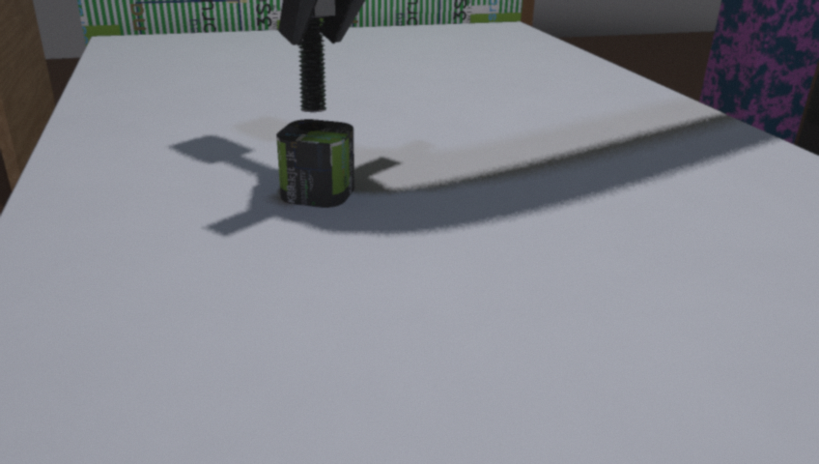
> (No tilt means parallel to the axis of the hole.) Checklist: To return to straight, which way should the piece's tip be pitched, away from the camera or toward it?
The tip should be pitched 8.2° away from the camera.
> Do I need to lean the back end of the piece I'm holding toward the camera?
Yes.
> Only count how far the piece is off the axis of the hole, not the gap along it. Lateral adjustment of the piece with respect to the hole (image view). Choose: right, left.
Left
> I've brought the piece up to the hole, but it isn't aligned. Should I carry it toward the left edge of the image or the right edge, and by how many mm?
The left edge, 1.2 mm
